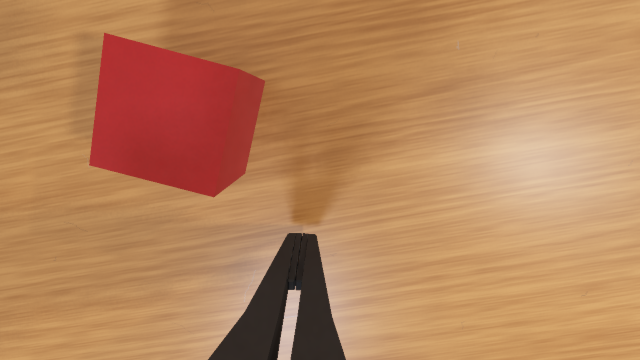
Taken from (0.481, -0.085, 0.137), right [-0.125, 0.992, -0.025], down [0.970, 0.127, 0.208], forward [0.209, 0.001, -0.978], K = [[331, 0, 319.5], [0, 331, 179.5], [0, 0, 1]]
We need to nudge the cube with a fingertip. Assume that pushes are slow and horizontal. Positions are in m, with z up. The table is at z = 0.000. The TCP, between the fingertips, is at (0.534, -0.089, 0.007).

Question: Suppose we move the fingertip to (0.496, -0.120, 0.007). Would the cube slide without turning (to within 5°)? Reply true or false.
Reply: true

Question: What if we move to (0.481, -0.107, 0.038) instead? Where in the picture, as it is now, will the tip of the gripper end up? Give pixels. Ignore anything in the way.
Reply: (255, 100)
